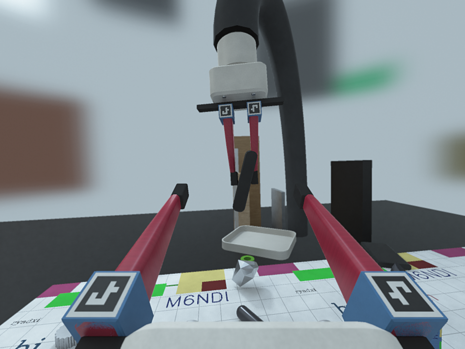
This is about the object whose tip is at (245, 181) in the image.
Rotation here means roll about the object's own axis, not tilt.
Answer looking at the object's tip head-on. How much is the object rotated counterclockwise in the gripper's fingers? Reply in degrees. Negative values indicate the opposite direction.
-17
